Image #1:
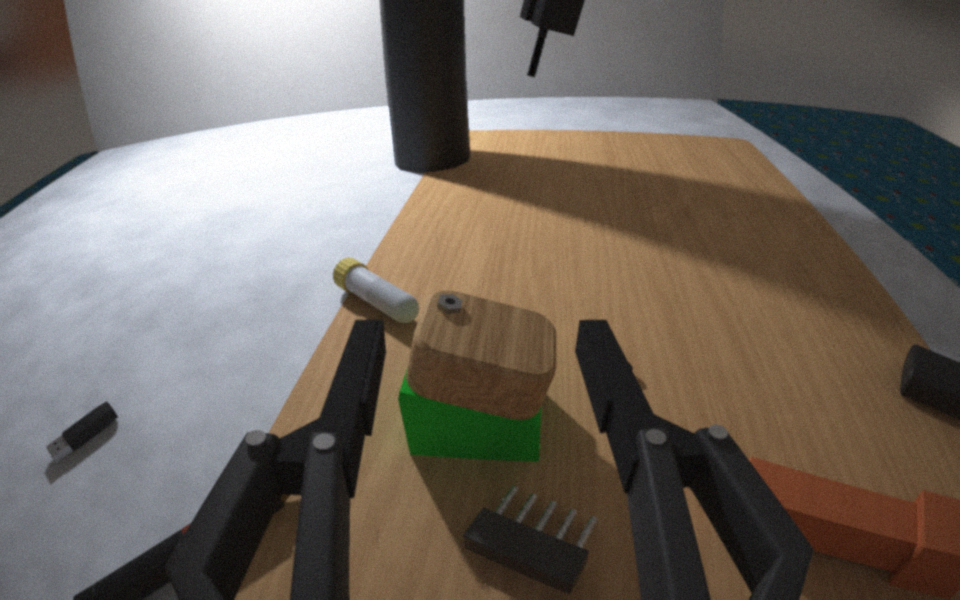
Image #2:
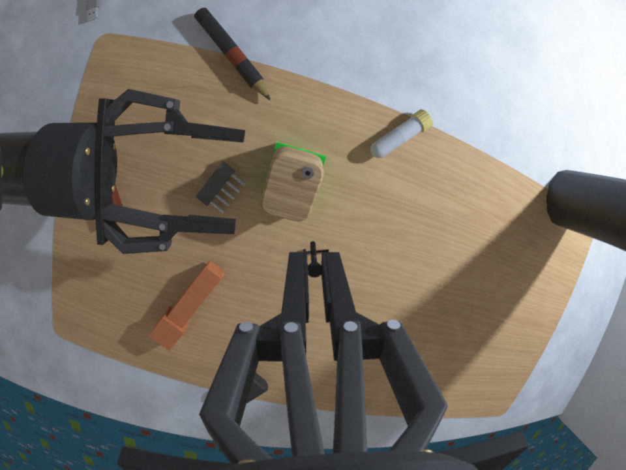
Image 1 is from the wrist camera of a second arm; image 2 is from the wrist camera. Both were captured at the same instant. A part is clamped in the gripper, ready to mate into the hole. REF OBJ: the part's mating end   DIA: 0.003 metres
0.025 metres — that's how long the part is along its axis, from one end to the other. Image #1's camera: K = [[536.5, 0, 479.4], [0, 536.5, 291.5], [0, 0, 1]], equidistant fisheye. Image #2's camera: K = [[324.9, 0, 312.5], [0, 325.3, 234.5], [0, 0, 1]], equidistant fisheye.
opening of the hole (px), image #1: [450, 301]
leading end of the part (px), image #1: [531, 76]
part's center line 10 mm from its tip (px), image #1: [539, 46]
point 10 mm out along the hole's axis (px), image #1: [455, 280]
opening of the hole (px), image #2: [307, 173]
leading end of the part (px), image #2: [312, 243]
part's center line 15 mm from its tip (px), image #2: [313, 259]
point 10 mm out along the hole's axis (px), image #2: [308, 177]
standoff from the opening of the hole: 89.1 mm
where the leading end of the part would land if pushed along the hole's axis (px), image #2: [308, 183]
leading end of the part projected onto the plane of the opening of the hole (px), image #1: [470, 301]

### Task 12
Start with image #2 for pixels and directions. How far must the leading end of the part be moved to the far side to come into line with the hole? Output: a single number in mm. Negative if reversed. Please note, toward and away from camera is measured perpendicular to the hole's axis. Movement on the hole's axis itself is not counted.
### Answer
-8.0

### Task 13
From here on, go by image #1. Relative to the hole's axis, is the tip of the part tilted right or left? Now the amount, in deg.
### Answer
0°

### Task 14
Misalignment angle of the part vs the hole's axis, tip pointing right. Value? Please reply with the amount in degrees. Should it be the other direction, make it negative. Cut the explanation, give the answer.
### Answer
0
